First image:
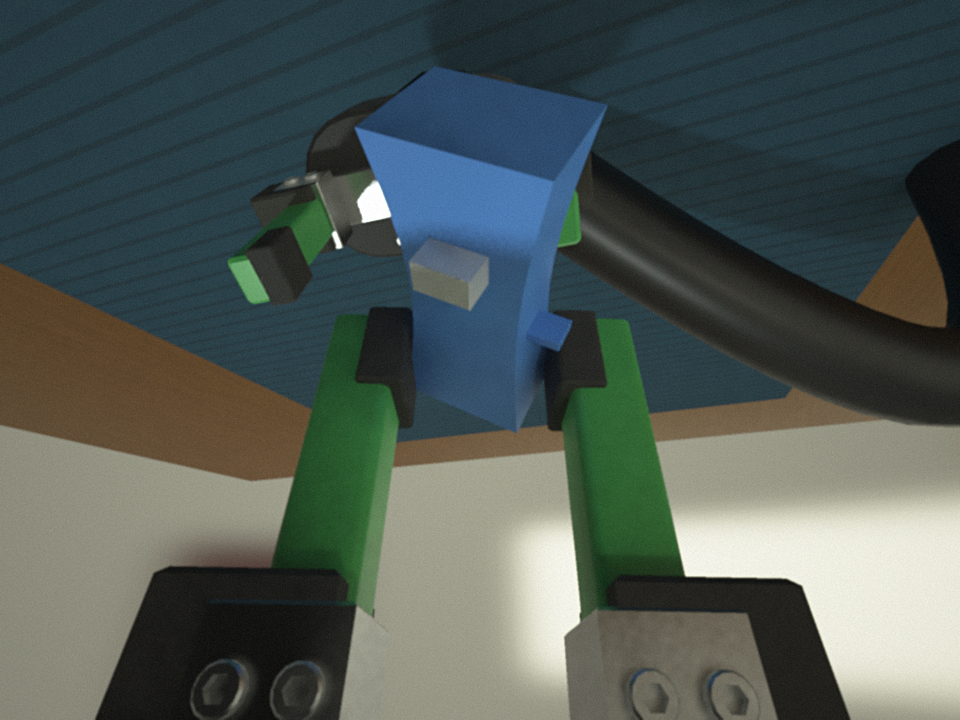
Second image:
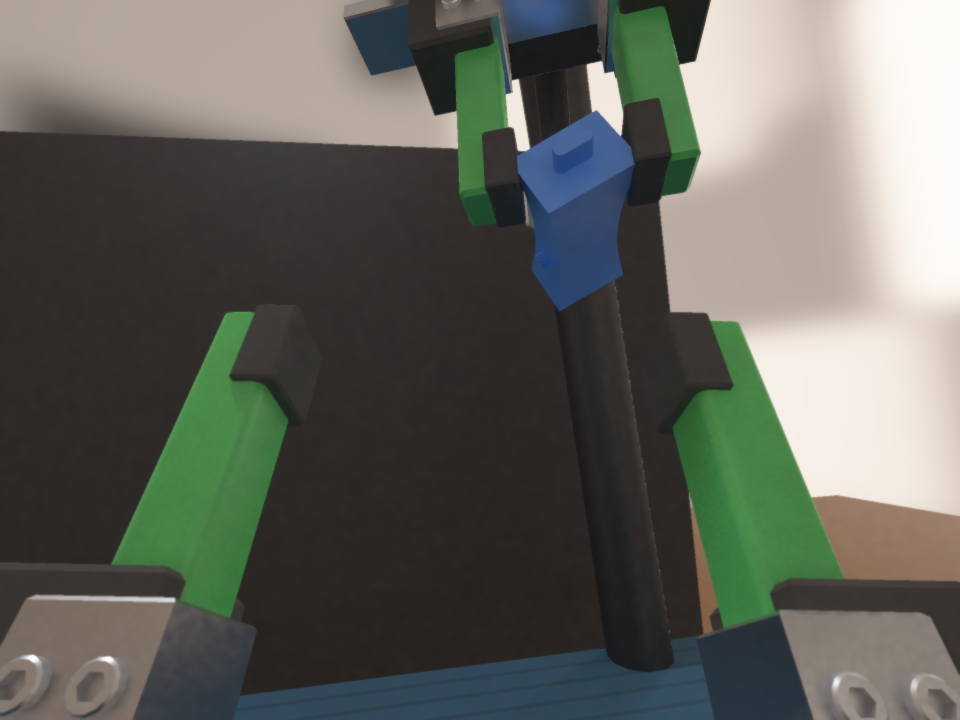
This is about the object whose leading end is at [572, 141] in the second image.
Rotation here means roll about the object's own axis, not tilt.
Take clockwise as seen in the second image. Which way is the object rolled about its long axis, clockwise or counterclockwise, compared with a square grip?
counterclockwise
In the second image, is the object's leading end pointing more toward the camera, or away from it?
toward
